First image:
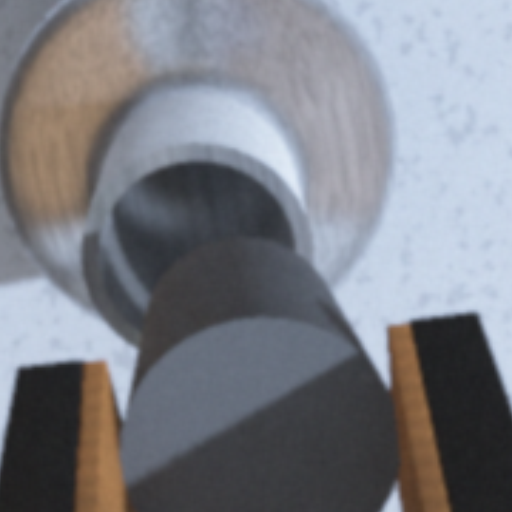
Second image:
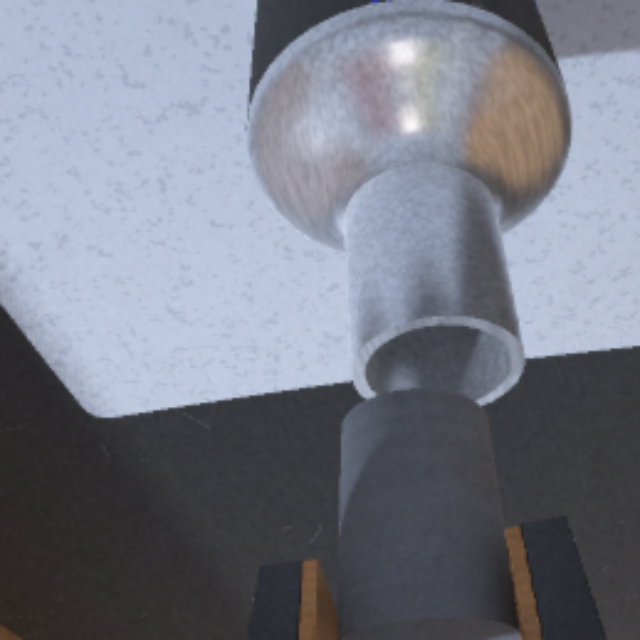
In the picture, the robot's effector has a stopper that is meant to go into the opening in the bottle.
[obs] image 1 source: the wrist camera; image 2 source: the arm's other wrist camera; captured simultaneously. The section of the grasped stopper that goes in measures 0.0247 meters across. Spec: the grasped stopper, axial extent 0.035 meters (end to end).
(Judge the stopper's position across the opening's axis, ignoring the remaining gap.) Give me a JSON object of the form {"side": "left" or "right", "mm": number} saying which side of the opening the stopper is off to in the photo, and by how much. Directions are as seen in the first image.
{"side": "right", "mm": 5.0}
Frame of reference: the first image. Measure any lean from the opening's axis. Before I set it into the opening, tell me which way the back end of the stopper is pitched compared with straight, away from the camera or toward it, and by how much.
Toward the camera by 1.6°
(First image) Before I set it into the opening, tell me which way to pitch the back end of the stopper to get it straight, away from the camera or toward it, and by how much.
Away from the camera by 1.6°
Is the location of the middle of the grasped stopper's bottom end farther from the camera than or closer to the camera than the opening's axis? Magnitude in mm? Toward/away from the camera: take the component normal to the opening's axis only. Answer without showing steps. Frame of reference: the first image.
Farther, 5.1 mm
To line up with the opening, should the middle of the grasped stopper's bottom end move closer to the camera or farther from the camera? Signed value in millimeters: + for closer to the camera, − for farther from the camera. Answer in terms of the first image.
5.1
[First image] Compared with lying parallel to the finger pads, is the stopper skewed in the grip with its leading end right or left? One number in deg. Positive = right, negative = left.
-3.5
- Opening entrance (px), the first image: [197, 257]
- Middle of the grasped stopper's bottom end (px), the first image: [241, 330]
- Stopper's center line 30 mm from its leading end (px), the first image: [257, 429]
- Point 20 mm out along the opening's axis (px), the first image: [197, 308]
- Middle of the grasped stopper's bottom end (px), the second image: [414, 426]
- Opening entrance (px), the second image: [438, 370]
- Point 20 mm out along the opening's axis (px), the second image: [450, 472]
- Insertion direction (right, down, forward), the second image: [-0.07, -0.89, 0.44]
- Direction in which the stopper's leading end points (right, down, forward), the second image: [-0.05, -0.91, 0.42]
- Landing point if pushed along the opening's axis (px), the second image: [408, 355]
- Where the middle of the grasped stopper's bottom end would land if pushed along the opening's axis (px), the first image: [238, 293]
